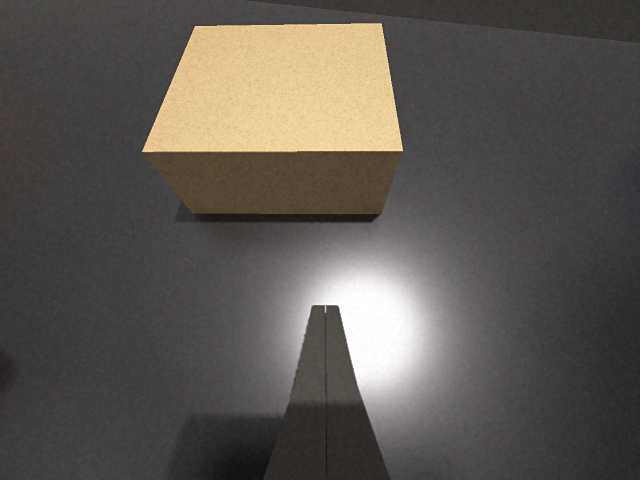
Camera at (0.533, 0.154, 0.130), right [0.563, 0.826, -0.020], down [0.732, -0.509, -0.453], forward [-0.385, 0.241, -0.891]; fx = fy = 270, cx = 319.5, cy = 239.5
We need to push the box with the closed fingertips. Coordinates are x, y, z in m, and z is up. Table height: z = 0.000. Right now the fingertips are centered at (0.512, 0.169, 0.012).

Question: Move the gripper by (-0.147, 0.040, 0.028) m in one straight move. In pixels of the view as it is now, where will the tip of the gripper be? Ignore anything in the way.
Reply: (239, 51)

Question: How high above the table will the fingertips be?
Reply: 0.040 m

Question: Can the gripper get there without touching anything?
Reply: No
